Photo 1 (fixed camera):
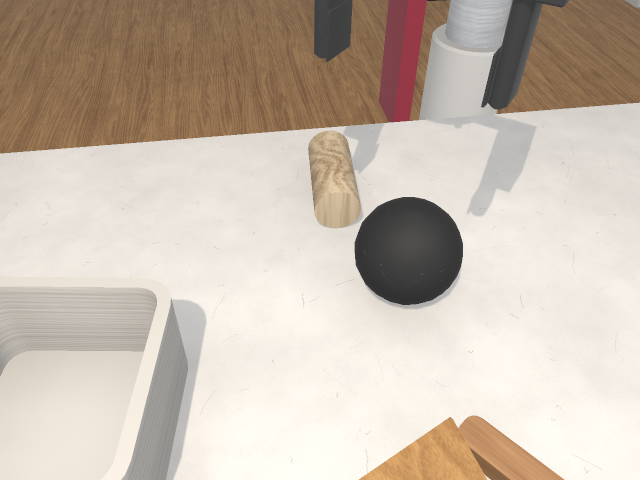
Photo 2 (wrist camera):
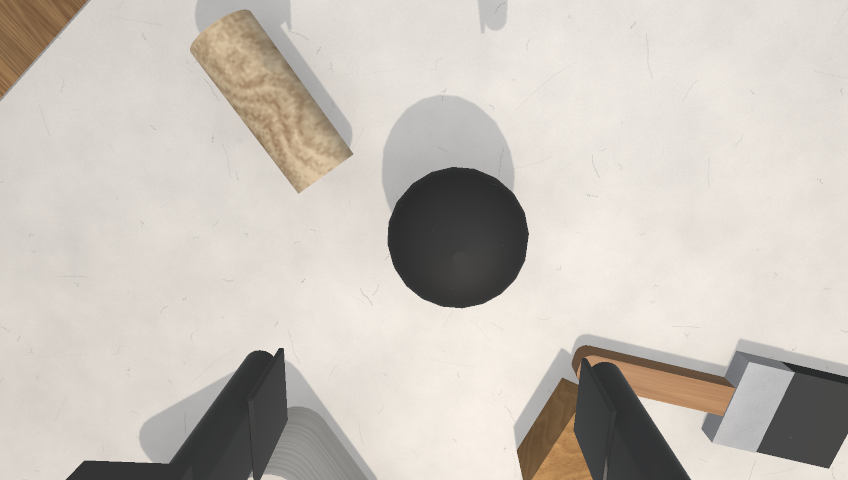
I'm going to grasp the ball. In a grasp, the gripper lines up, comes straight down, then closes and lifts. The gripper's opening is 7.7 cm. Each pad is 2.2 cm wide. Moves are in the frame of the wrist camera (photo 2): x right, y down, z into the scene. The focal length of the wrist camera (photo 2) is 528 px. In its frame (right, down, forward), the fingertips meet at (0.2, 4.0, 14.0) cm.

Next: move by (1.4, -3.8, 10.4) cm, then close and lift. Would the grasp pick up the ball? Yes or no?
Yes

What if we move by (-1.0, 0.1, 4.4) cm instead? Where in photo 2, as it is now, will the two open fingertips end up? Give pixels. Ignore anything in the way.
(291, 351) and (512, 358)

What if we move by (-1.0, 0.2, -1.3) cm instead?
(229, 408) and (549, 420)

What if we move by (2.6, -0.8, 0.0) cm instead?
(385, 354) and (677, 364)

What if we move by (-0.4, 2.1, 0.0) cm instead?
(269, 462) and (560, 473)
